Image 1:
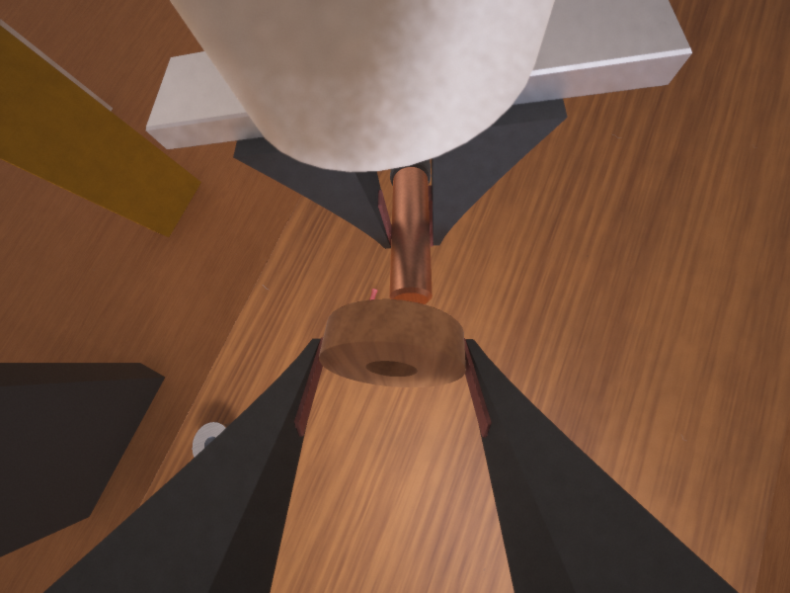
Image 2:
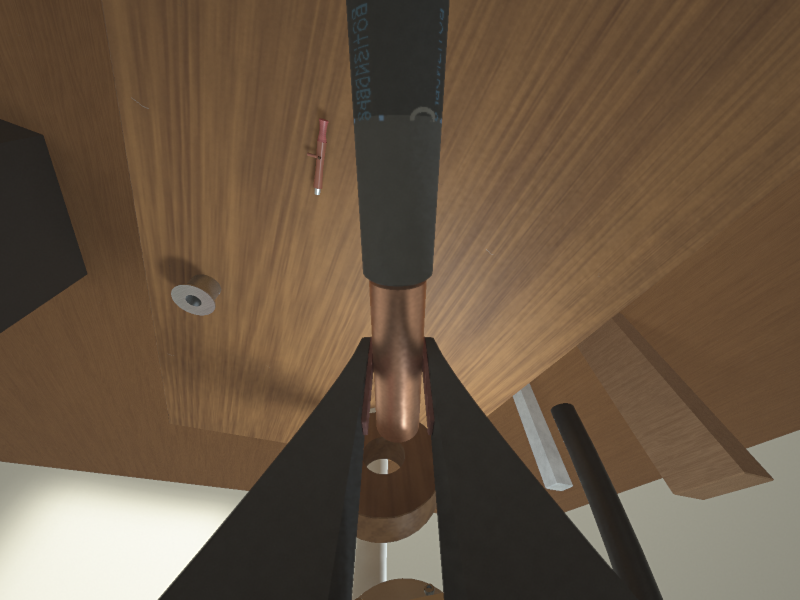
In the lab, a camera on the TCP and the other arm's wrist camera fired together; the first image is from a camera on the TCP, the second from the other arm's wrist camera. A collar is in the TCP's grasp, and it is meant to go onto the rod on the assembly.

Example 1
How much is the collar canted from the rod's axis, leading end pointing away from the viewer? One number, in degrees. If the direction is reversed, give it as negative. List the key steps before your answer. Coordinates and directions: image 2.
Leading end at [383, 454]
10 mm back along its center line: [383, 471]
If it were straight, that would be at [384, 469]
The difference has a component of 2.7 px toward the viewer
At about 2.38 px/mm, that's 2.7 / 2.38 = 1.1 mm
Its rear end leans asin(1.1 / 10) = 6° that way, so its leading end points away from the viewer
Answer: +6
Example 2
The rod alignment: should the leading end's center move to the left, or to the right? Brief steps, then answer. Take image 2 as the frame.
Leading end at [383, 454], rod at [397, 425]
Gap along the axis ≈ 13.8 mm
Pushed straight on, it lands at [383, 431]
Its miss has a component of 14.8 px to the left
Scale that way ≈ 2.6 px/mm
Offset = 14.8 / 2.6 = 5.7 mm
Answer: Right
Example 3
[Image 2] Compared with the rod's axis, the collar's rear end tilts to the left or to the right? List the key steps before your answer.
Leading end at [383, 454]
10 mm back along its center line: [383, 471]
If it were straight, that would be at [384, 469]
The difference has a component of 1.1 px to the left
At about 2.4 px/mm, that's 1.1 / 2.4 = 0.5 mm
Its rear end leans asin(0.5 / 10) = 3° that way, so its leading end points to the right
Answer: Left
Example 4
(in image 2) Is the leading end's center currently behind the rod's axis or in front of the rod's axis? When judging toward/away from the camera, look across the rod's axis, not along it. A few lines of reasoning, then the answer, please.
Image 2: leading end at [383, 454], rod at [397, 425]
Image 1: leading end at [394, 333], rod at [410, 300]
Let g be the gap along the axis, d the offset away from image 2's camera, and s the offset to the right in image 2
s ≈ -5.7 mm
In image 2 it looks 10.5 mm out along the axis: 0.62 g - 0.78 d - 0.03 s = 10.5
In image 1 it looks 11.7 mm out along the axis: 0.91 g + 0.41 d - 0.02 s = 11.7
Solving: g = 13.8 mm, d = -2.3 mm
Answer: In front
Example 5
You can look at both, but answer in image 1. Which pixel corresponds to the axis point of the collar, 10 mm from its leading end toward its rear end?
[392, 360]
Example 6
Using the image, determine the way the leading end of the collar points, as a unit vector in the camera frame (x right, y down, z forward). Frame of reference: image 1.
[0.08, -0.86, 0.51]
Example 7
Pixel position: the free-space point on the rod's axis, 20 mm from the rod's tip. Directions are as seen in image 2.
[397, 457]
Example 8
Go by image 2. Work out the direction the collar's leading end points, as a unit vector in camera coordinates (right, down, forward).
[0.04, -0.93, -0.37]
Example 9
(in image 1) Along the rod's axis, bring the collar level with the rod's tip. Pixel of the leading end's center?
[395, 298]
